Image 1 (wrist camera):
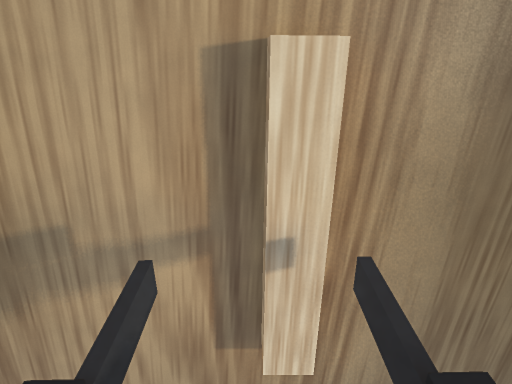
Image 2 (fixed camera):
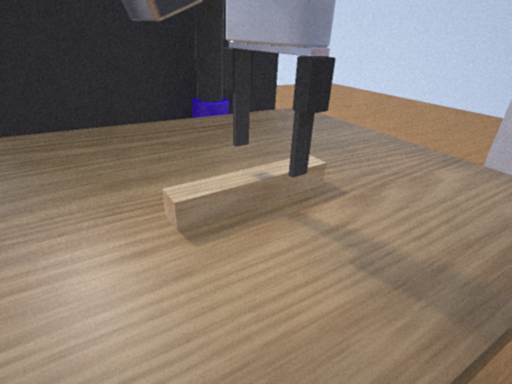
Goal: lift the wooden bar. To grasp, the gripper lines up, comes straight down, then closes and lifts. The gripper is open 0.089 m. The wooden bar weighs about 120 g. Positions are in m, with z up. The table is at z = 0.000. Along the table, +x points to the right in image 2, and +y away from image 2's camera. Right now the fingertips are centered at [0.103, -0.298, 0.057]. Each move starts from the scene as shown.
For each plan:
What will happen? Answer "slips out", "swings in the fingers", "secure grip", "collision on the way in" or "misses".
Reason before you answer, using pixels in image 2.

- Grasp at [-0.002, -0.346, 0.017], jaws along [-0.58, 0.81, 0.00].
Open fingertips: [140, 194] and [172, 237]
Their height above the table: 0.017 m
Way in: clear.
Between the pads: nothing. They close 0.006 m to the side of it.
Answer: misses

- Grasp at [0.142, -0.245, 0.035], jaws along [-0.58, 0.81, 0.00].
Open fingertips: [273, 149] and [323, 173]
Their height above the table: 0.035 m
Way in: clear.
Between the pads: nothing. They close 0.005 m short of it.
Answer: misses

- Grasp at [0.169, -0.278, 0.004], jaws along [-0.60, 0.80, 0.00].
Open fingertips: [293, 182] and [351, 213]
Their height above the table: 0.004 m
Way in: a finger hits the wooden bar at [297, 161].
Answer: collision on the way in
